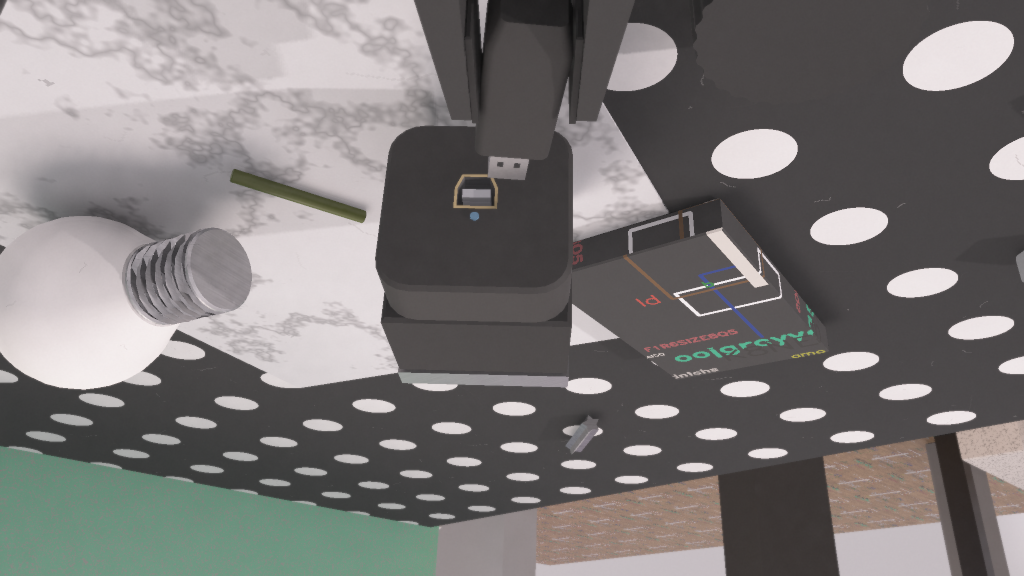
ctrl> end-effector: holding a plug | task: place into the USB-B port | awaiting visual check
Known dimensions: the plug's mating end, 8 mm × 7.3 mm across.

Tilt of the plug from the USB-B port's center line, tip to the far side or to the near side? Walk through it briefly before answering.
Tip at (506, 165)
30 mm back along its center line: (522, 75)
If it were straight, that would be at (501, 69)
The difference has a component of 6.7 px to the near side
At about 4.22 px/mm, that's 6.7 / 4.22 = 1.6 mm
Its rear end leans asin(1.6 / 30) = 3° that way, so its tip points to the far side
Answer: far side
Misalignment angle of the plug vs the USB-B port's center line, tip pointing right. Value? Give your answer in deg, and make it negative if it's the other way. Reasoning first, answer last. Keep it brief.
Tip at (506, 165)
30 mm back along its center line: (522, 75)
If it were straight, that would be at (501, 69)
The difference has a component of 19.6 px right
At about 5.46 px/mm, that's 19.6 / 5.46 = 3.6 mm
Its rear end leans asin(3.6 / 30) = 7° that way, so its tip points left
Answer: -7
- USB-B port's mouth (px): (476, 191)
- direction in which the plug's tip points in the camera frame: [-0.10, 0.41, 0.91]
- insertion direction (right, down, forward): [0.02, 0.45, 0.89]
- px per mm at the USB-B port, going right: 4.4
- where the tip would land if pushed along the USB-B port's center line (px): (507, 187)
